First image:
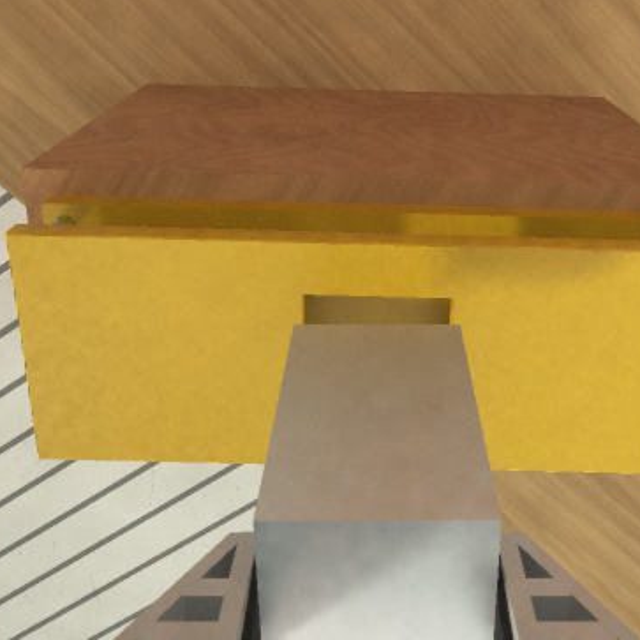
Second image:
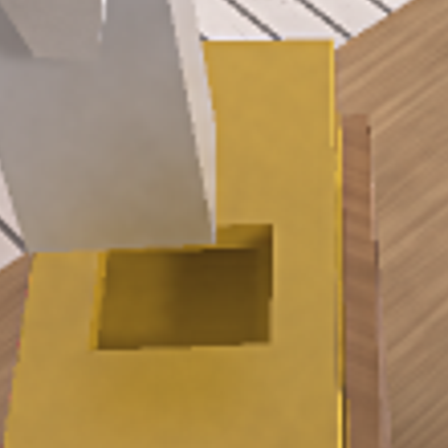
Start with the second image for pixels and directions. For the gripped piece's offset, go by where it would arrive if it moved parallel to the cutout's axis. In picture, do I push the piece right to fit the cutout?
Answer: Yes
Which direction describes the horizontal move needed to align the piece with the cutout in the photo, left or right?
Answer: Right
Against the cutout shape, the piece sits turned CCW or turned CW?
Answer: CCW
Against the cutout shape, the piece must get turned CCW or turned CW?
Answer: CW
